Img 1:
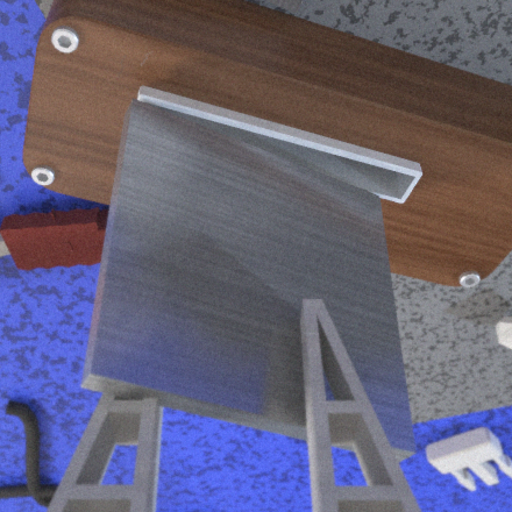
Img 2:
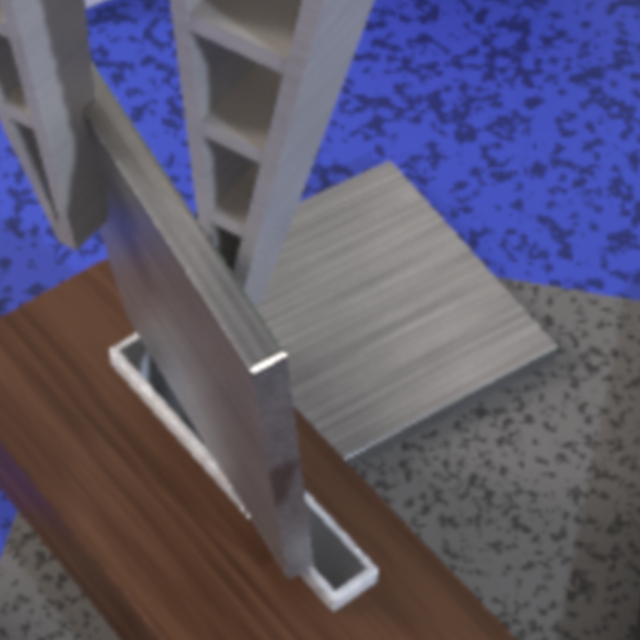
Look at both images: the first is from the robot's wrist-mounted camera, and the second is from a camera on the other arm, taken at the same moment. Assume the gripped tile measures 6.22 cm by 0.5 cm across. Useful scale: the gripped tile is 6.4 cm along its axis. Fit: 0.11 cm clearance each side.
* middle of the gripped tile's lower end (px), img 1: [259, 157]
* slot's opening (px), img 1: [280, 153]
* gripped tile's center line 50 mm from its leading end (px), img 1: [261, 350]
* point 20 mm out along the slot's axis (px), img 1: [284, 213]
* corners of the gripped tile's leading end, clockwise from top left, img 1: [133, 97], [379, 195], [367, 208], [124, 114]
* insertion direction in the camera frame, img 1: [0.00, -0.74, 0.68]
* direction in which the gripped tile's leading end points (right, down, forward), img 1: [0.02, -0.81, 0.59]
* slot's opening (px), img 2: [237, 454]
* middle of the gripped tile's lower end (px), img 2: [216, 435]
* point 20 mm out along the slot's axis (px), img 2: [233, 385]
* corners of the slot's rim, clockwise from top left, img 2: [117, 350], [149, 331], [368, 568], [334, 591]
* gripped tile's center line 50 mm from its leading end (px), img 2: [173, 259]
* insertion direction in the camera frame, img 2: [0.01, 0.46, 0.89]
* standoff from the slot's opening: 1.6 mm
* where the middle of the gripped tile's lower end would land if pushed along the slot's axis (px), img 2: [216, 441]
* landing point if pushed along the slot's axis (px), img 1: [259, 152]
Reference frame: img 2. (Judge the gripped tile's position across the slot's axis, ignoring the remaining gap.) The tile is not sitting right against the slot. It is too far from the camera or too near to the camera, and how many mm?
Too far from the camera, by 3.1 mm.
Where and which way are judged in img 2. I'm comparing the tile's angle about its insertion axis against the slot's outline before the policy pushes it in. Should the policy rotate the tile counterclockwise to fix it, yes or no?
Yes.
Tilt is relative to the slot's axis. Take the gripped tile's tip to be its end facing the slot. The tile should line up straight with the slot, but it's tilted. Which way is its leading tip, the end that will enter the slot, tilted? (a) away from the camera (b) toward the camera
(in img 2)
a
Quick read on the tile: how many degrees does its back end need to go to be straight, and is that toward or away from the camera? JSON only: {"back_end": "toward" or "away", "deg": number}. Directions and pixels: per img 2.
{"back_end": "away", "deg": 5}
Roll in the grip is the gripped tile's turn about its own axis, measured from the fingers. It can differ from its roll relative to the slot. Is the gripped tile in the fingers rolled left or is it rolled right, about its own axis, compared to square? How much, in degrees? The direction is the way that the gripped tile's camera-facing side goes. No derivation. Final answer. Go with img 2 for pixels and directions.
left, 27°
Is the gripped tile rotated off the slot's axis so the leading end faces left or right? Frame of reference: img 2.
right
